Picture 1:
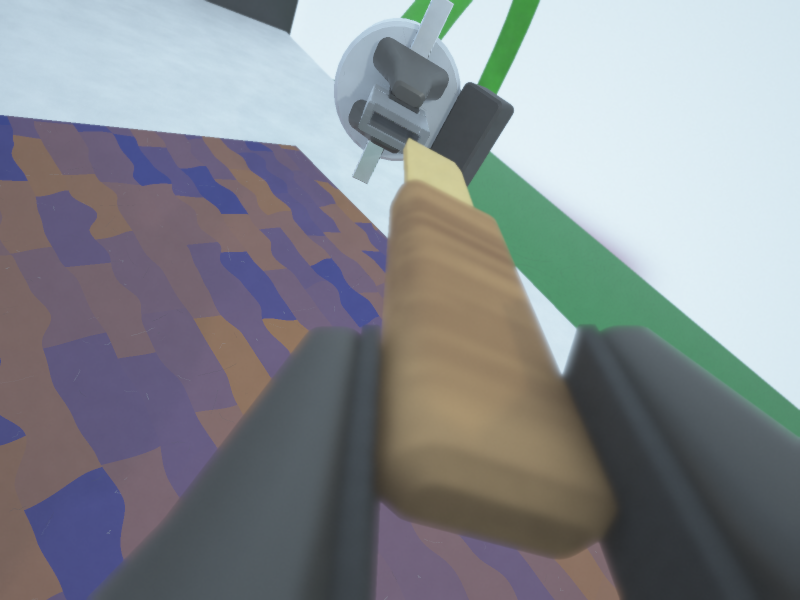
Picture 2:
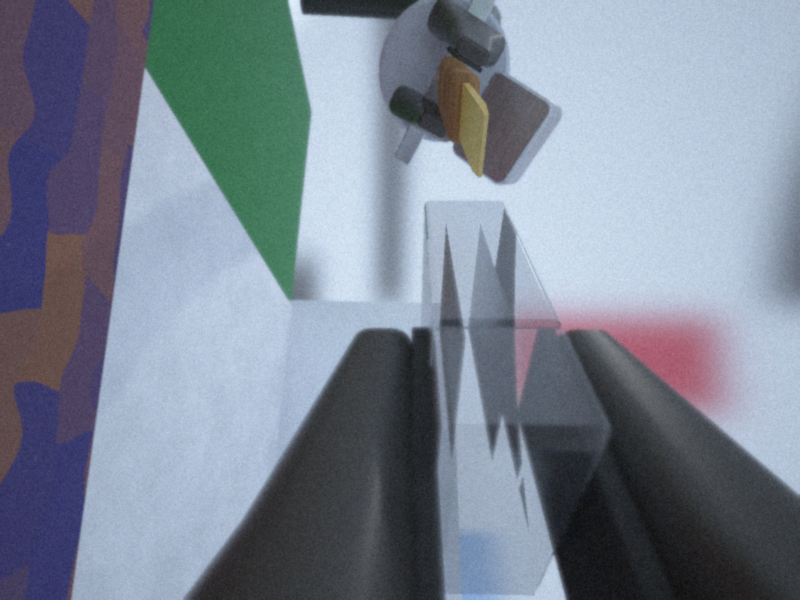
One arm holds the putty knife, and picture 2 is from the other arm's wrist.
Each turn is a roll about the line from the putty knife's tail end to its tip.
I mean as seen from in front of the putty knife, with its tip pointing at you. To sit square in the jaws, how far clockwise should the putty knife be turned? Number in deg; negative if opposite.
28
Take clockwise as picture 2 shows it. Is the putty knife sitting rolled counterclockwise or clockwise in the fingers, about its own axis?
Counterclockwise
